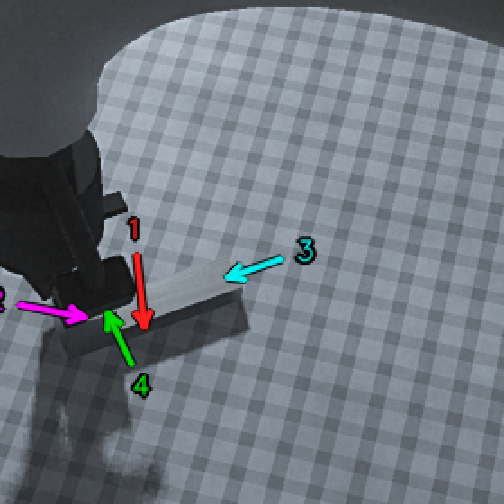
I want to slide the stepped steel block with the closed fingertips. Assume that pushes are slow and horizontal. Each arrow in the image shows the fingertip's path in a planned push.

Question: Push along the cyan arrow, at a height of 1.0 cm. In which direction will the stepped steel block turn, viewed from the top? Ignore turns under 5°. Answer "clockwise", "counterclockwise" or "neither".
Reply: neither

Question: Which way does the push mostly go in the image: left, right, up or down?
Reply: left

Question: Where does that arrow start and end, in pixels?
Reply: From (280, 259) to (228, 277)
